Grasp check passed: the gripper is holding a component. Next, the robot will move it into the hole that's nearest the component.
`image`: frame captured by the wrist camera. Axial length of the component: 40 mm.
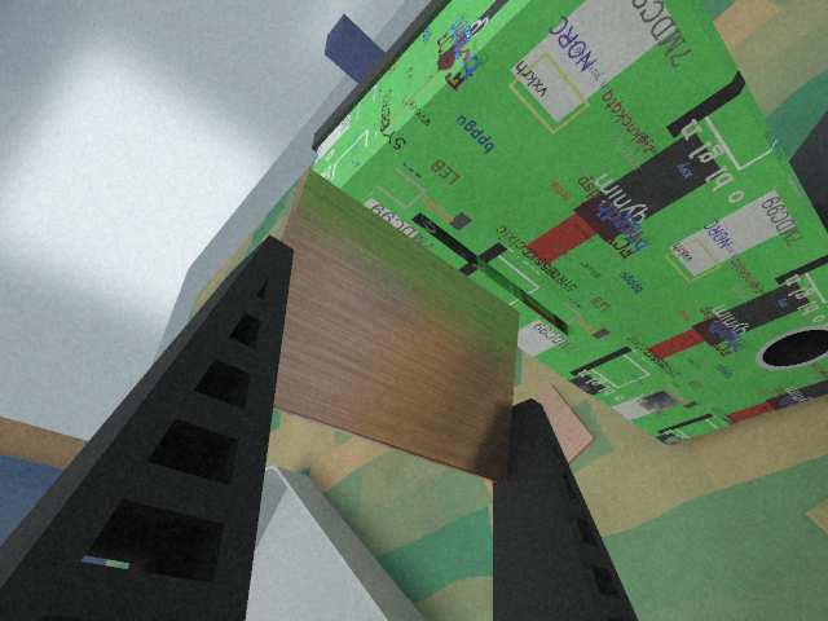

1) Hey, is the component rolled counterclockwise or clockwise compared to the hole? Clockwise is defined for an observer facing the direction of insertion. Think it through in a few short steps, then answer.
Across its leading end, its midline runs from (309, 171) to (515, 311)
Matched to the hole, that would run from (306, 173) to (518, 311)
So it's rolled about 2° clockwise
Final answer: clockwise

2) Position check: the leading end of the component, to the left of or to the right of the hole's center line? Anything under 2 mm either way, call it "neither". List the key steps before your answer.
Leading end at (429, 253), hole at (504, 283)
Gap along the axis ≈ 9.9 mm
Pushed straight in, it lands at (428, 222)
Its miss has a component of 69.5 px left
Scale that way ≈ 4.29 px/mm
Offset = 69.5 / 4.29 = 16.2 mm
Final answer: left

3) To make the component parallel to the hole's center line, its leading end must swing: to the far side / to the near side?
far side

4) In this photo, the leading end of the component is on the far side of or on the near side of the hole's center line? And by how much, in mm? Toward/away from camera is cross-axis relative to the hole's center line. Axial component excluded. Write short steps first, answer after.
Leading end at (429, 253), hole at (504, 283)
Gap along the axis ≈ 9.9 mm
Pushed straight in, it lands at (428, 222)
Its miss has a component of 68.9 px to the near side
Scale that way ≈ 3.07 px/mm
Offset = 68.9 / 3.07 = 22.4 mm
Final answer: 22.4 mm to the near side
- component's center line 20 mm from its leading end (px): (413, 342)
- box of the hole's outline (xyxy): [410, 212, 577, 336]
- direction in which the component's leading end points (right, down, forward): [0.16, -0.89, 0.42]
